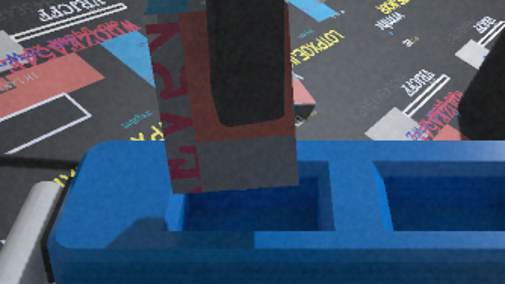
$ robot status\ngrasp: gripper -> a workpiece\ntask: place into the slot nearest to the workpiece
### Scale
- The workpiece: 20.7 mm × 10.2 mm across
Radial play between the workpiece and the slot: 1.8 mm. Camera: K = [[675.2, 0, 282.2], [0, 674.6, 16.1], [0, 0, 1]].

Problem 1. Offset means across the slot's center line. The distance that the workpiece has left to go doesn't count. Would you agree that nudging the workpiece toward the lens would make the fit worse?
Yes
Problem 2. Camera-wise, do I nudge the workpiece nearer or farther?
farther
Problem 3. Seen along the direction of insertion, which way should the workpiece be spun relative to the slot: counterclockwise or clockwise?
It should be spun clockwise.
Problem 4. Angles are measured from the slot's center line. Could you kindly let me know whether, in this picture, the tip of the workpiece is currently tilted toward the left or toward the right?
The tip is tilted toward the right.
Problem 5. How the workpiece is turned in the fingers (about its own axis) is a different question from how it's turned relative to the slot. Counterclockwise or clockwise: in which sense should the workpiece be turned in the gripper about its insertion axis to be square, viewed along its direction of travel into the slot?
Counterclockwise
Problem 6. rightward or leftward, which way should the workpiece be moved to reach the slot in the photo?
rightward
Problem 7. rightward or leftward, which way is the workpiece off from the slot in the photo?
leftward
